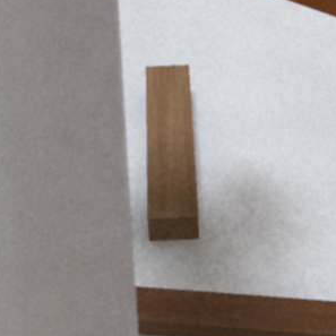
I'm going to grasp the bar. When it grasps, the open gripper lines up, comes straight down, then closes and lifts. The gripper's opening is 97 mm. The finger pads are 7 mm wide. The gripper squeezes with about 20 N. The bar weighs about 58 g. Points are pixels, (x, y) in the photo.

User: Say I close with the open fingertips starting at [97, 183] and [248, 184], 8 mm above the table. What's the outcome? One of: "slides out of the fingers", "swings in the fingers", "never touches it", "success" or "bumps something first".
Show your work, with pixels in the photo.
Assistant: Way in: clear.
The fingers overlap it by 16 mm from their tips.
Width at the pads: 30 mm
Once gripped, the pads press on it head-on.
Weight: about 58 g
Center of mass: [170, 147], 28 mm horizontally from the middle of where it's gripped
The pads can hold that.
Answer: success
